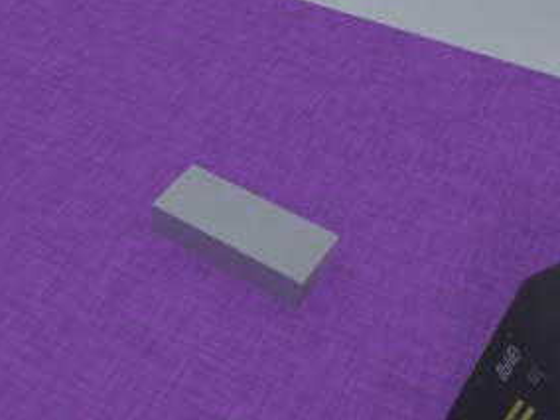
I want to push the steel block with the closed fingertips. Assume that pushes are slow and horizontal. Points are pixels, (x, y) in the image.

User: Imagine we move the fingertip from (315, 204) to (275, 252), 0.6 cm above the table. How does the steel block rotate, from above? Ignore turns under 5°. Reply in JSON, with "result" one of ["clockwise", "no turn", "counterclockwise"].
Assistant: {"result": "clockwise"}
